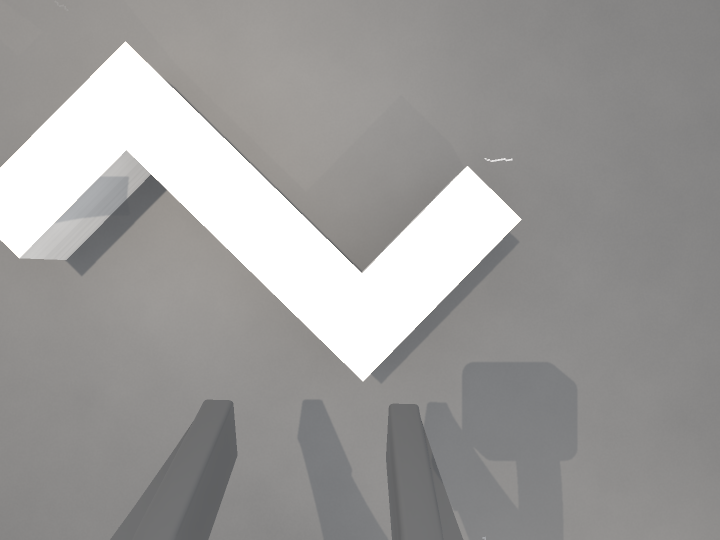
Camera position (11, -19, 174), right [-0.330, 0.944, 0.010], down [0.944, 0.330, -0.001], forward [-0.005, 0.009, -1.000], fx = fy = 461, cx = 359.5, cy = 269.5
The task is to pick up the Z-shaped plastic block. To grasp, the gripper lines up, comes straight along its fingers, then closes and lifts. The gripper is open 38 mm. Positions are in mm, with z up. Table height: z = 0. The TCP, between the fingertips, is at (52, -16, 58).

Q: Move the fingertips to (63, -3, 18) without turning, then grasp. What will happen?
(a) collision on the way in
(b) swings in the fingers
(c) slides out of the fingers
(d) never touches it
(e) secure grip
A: d
